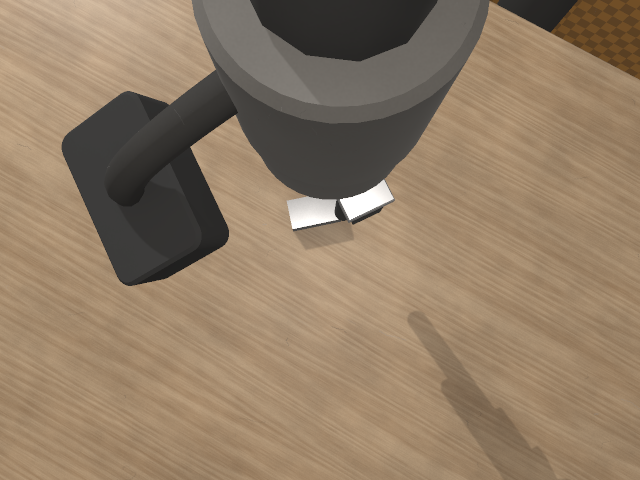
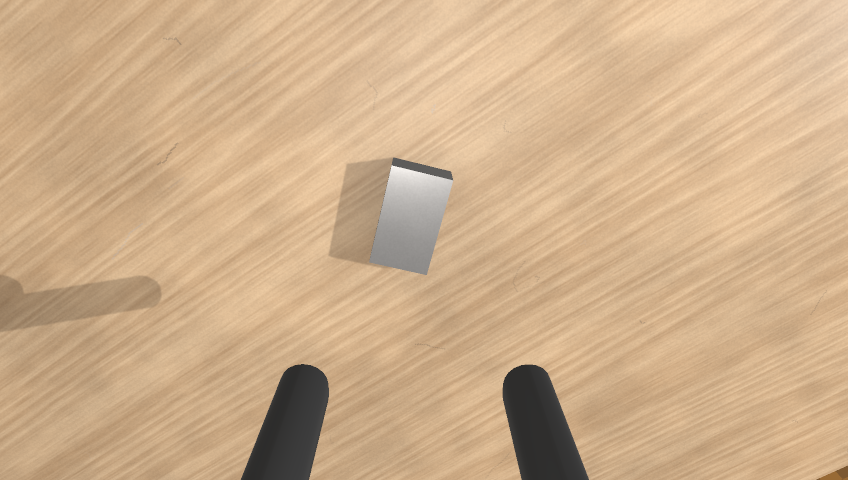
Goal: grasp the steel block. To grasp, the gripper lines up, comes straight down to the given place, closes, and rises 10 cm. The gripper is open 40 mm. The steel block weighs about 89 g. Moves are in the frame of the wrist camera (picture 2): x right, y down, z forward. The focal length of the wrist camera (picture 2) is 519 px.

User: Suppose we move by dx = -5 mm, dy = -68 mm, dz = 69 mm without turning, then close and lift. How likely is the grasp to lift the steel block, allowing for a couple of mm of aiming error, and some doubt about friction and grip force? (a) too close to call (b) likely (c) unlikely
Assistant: c

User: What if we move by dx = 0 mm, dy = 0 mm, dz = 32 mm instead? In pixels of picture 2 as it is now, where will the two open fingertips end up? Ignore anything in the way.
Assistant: (349, 354) and (485, 354)

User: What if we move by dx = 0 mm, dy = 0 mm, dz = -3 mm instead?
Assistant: (327, 387) and (503, 387)

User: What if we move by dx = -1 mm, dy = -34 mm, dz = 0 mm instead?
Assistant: (324, 237) and (496, 238)

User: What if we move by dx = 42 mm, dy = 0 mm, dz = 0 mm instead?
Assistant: (512, 384) and (683, 384)

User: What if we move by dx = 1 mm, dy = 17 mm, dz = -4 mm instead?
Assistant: (330, 464) and (508, 463)

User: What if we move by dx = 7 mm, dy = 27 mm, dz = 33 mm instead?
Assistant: (372, 444) and (507, 444)
